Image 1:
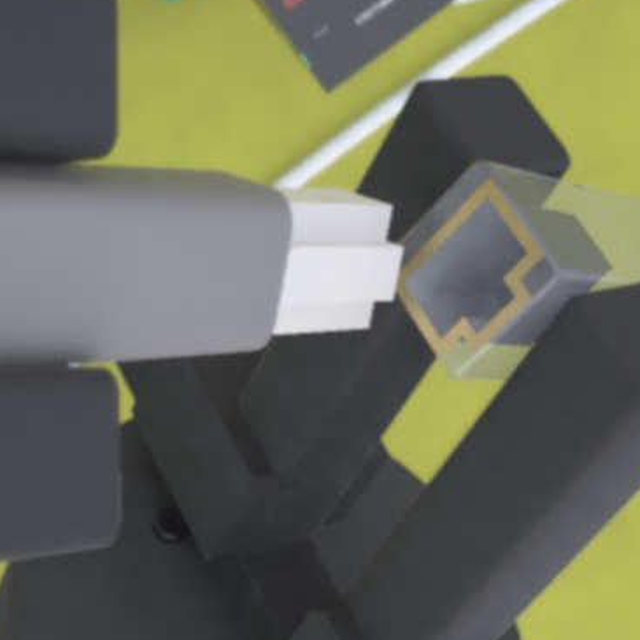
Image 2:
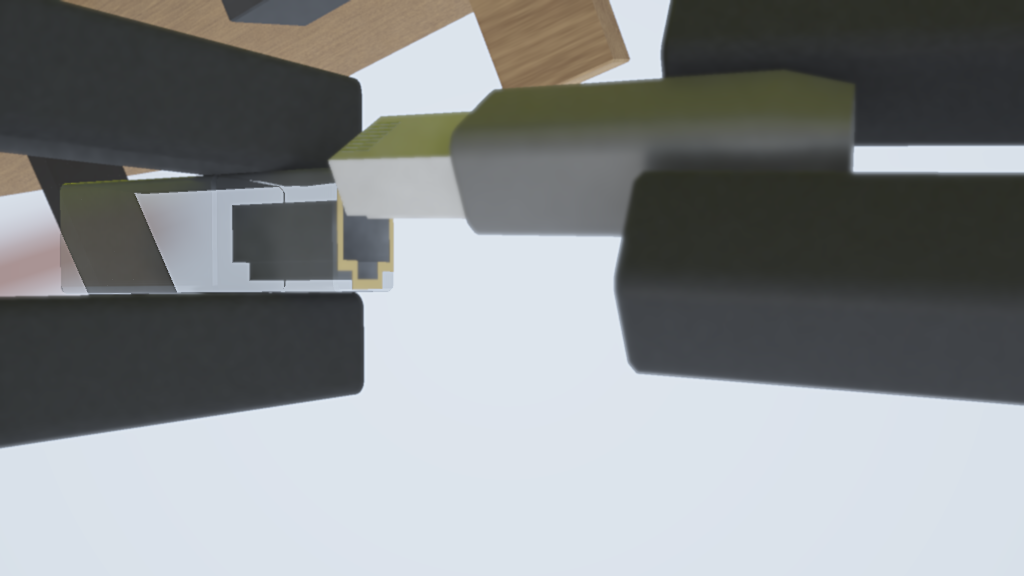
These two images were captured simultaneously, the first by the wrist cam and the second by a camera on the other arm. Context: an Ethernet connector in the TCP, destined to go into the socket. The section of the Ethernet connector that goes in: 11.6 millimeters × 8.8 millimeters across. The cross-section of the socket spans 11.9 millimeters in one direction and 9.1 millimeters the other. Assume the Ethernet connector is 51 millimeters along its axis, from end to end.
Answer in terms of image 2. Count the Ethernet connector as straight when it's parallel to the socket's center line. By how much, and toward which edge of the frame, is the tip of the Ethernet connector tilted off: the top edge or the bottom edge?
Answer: 2° toward the top edge

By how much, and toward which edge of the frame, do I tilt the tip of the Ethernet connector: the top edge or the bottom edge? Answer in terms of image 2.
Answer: 2° toward the bottom edge

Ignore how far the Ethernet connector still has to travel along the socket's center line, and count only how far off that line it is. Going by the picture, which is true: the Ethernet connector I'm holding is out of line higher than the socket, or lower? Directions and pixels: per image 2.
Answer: higher

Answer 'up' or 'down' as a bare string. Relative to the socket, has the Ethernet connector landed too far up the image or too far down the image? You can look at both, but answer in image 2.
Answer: up

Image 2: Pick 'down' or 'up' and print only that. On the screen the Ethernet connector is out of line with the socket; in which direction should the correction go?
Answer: down

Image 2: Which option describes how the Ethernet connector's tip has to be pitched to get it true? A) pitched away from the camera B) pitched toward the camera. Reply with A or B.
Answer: B

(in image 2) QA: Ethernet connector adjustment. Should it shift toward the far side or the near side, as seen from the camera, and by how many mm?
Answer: Far side, 6 mm

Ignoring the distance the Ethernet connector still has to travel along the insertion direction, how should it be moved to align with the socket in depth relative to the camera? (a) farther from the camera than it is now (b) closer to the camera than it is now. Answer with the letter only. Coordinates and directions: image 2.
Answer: a

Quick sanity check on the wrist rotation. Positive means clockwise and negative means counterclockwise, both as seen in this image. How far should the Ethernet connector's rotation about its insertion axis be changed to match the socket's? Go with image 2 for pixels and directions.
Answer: 34°
